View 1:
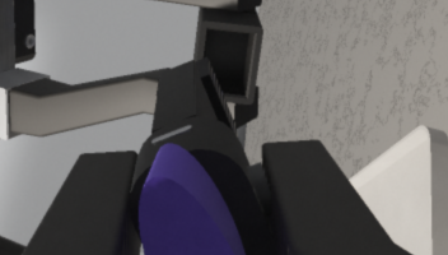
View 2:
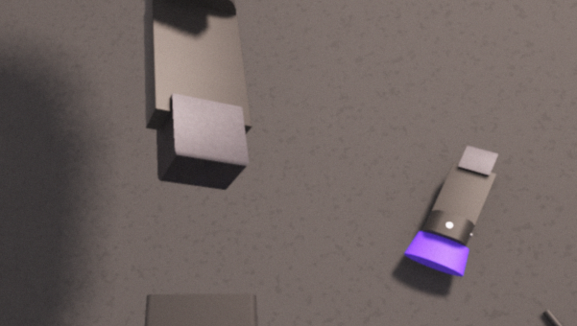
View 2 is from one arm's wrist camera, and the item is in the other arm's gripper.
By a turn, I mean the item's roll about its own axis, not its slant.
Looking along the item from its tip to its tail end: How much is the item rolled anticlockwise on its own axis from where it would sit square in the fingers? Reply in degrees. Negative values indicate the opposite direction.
-18
